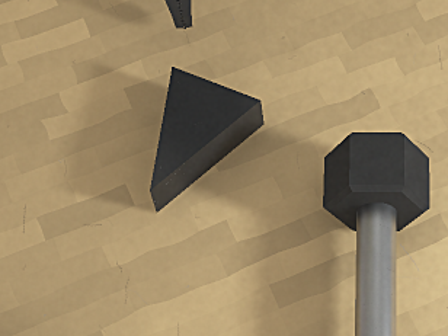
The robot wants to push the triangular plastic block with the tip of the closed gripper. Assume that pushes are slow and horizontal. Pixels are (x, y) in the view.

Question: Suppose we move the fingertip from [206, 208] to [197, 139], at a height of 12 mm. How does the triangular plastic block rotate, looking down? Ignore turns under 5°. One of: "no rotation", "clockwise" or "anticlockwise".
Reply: clockwise
